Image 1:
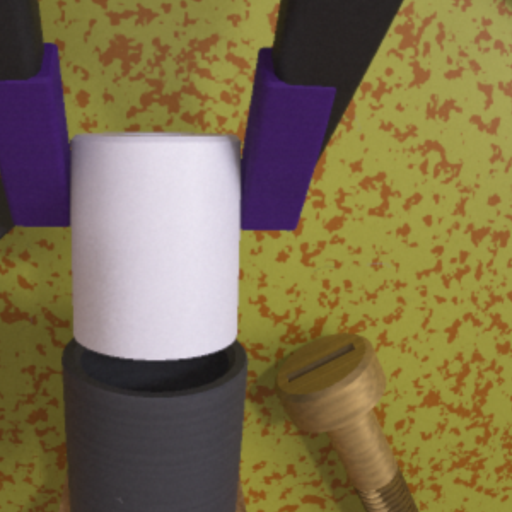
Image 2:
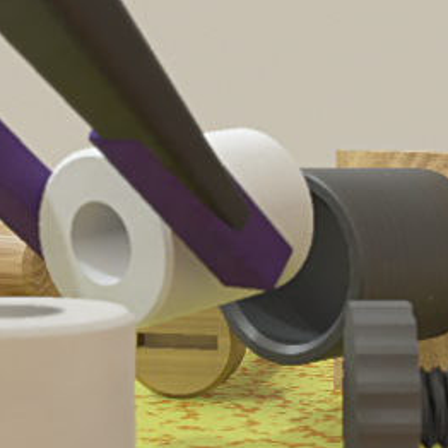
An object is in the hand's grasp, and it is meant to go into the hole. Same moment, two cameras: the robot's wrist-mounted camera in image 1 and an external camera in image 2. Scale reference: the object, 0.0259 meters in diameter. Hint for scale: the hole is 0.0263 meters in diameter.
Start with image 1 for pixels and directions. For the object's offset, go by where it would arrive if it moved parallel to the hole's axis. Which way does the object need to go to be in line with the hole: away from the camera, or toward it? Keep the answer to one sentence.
It needs to go away from the camera.
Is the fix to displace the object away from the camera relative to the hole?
Yes
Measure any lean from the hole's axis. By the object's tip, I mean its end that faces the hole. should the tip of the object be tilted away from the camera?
yes
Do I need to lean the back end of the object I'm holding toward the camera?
Yes.
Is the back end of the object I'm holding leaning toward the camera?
No.
